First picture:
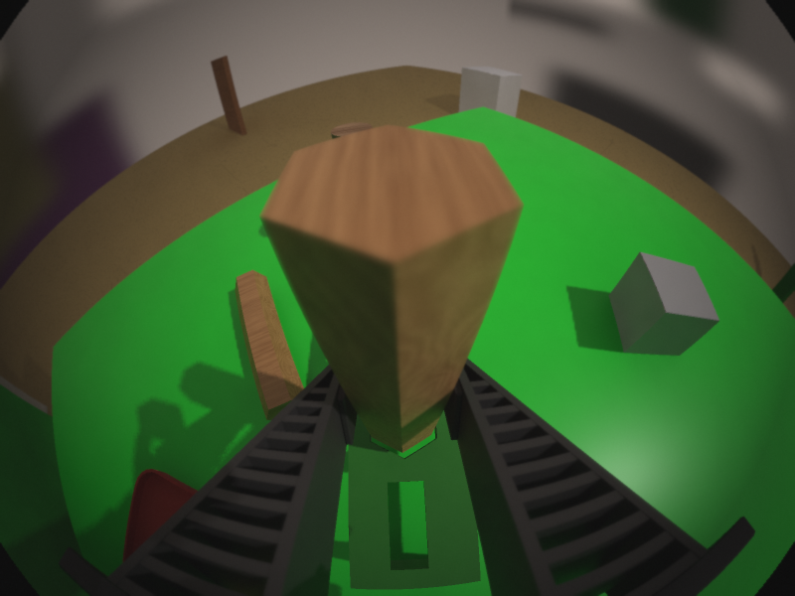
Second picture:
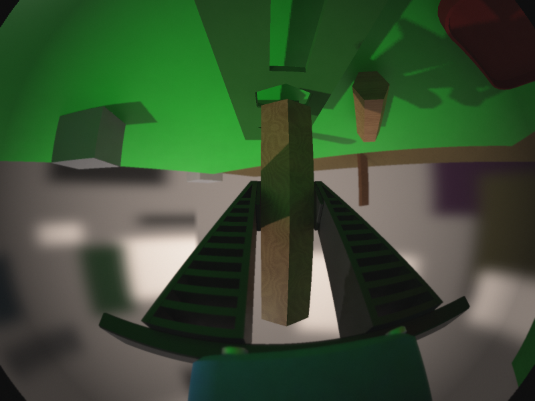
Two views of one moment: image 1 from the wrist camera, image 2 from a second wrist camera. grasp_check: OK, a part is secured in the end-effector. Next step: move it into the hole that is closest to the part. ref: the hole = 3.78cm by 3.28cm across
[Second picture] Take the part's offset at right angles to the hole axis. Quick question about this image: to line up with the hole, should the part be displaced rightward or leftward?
It should be displaced leftward.
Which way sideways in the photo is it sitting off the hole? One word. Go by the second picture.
right
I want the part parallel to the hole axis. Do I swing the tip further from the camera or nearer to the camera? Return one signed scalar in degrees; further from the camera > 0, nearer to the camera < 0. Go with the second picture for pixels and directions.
0
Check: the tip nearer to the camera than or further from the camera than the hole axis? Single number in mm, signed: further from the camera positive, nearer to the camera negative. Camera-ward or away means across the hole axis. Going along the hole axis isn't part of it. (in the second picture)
-0.8
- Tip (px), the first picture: (400,420)
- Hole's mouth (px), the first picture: (402,422)
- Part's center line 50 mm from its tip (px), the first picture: (399,386)
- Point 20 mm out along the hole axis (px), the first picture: (402,412)
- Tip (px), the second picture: (284,111)
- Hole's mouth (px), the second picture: (283,100)
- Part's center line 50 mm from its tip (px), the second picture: (286,193)
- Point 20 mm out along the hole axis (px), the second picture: (283,129)
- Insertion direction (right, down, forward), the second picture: [0.00, -1.00, 0.02]
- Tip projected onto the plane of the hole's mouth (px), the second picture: (284,99)
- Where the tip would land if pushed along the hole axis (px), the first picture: (401,423)
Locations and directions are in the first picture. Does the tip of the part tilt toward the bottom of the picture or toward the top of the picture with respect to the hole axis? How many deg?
0 degrees
